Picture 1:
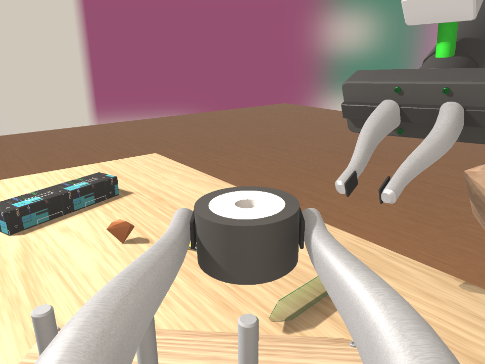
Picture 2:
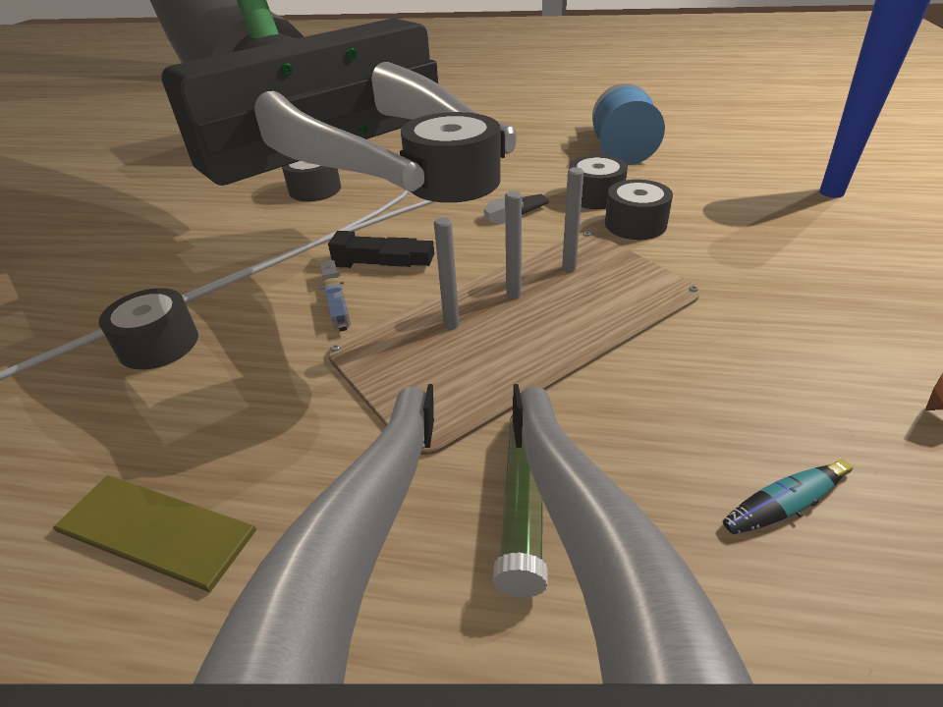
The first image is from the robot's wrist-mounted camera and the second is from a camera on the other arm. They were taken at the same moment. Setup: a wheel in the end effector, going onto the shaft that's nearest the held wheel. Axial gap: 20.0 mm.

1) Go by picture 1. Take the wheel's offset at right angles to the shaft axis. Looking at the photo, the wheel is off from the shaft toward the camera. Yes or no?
No
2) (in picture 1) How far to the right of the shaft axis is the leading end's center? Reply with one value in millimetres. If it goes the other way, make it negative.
-0.1
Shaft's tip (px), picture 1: (248,319)
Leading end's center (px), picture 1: (247,257)
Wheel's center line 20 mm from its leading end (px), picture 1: (246,208)
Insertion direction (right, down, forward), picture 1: [0.00, 0.95, 0.32]
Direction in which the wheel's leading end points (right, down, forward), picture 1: [0.02, 0.95, 0.32]
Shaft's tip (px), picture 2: (442,220)
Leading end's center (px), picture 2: (453,183)
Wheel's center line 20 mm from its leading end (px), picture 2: (450,132)
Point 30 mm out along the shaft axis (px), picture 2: (436,152)
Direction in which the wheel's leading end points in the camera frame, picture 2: [0.03, 0.78, 0.63]
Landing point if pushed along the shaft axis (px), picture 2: (456,228)
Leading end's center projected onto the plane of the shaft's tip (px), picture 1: (247,303)
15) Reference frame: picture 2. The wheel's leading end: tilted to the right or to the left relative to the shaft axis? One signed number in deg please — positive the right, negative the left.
-1
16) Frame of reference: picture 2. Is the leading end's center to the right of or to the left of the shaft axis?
Right
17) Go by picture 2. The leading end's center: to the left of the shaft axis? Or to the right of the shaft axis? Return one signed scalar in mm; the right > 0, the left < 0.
5.7
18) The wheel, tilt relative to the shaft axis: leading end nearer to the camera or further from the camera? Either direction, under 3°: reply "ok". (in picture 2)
ok
